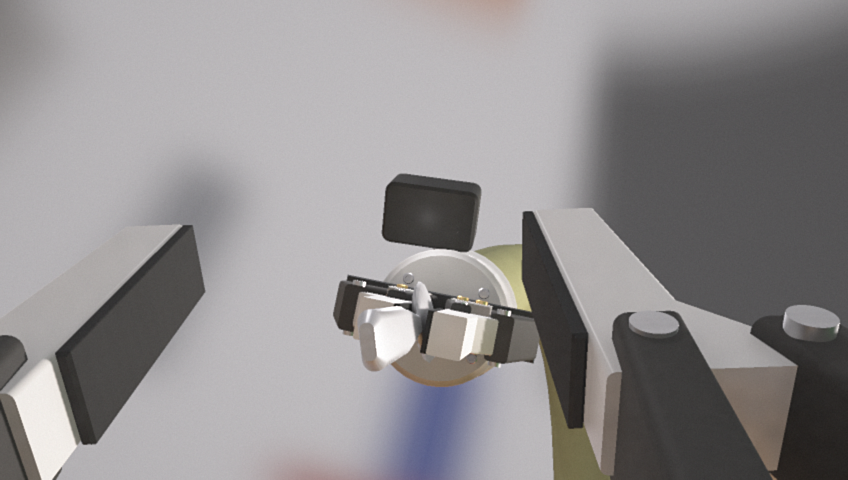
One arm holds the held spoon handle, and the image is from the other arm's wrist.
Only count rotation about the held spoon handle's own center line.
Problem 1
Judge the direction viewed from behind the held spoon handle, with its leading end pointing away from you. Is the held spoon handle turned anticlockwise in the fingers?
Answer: No
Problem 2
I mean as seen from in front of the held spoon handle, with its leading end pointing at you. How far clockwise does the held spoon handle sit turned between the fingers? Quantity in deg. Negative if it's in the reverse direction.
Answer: -19.2
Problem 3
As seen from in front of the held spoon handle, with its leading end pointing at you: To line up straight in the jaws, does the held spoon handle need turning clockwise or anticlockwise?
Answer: Clockwise
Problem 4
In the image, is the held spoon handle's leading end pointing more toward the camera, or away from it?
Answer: Toward
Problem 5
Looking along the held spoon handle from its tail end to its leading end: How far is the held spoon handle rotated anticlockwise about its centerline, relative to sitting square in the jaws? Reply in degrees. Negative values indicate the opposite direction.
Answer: -19.2
